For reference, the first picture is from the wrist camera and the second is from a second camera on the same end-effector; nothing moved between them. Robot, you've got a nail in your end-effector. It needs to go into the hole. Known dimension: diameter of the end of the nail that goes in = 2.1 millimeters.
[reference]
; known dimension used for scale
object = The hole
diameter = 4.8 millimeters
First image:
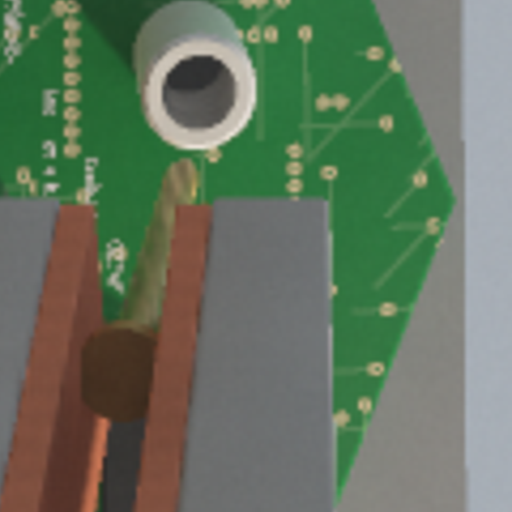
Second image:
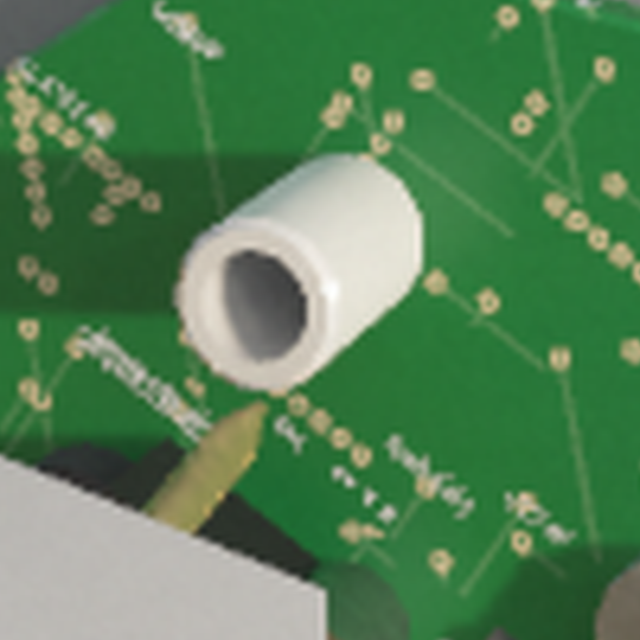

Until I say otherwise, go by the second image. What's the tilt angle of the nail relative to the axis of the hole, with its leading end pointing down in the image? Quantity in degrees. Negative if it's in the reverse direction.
-10

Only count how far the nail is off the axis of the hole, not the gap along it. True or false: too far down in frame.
True
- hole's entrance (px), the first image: (199, 92)
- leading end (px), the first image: (187, 160)
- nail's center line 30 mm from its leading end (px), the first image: (123, 370)
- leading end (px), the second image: (262, 404)
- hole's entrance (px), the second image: (254, 306)
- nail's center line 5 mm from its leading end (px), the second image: (213, 465)
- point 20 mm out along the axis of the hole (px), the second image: (54, 461)
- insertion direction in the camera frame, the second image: [0.31, -0.05, 0.95]
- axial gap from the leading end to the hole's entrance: 4 mm
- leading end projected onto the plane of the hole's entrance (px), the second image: (299, 372)
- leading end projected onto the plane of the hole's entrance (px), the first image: (183, 142)

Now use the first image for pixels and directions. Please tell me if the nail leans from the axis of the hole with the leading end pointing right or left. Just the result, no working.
right

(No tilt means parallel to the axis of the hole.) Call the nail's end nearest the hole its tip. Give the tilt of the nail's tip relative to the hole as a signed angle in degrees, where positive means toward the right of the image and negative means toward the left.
+9°

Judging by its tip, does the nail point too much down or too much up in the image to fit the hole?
up

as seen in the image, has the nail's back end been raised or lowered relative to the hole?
it's been lowered.
